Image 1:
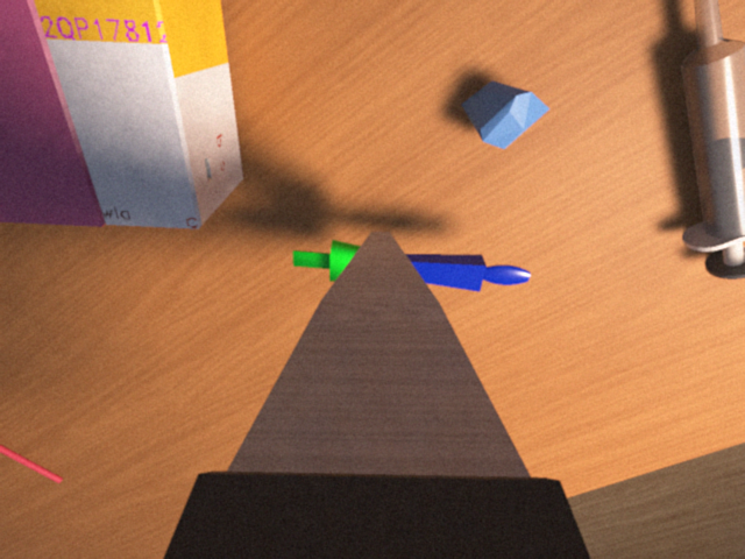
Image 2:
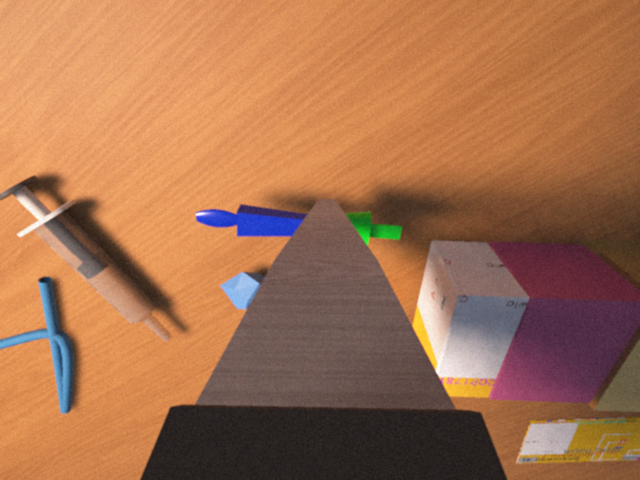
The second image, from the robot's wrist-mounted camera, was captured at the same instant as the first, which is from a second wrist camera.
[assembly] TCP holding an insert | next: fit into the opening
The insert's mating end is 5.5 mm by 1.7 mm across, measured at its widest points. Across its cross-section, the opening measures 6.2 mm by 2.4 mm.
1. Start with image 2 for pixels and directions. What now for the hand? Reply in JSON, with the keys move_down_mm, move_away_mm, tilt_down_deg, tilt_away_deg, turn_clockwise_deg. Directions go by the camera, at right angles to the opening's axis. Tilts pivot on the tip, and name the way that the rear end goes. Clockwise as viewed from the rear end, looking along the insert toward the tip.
{"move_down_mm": 25.9, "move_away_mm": 11.9, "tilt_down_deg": 2, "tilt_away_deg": 1, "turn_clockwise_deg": 0}
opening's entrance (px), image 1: [208, 169]
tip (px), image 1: [293, 257]
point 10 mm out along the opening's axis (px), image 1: [245, 171]
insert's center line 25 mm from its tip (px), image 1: [373, 264]
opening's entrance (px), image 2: [442, 302]
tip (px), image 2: [400, 232]
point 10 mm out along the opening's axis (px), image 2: [417, 301]
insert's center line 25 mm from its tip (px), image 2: [332, 227]
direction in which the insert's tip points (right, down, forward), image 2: [1.00, 0.07, 0.03]
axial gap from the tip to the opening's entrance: 20.2 mm
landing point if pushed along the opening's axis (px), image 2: [455, 234]
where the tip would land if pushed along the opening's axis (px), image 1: [228, 254]
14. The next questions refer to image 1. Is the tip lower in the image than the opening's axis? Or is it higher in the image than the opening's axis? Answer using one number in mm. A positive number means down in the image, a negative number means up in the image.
23.8
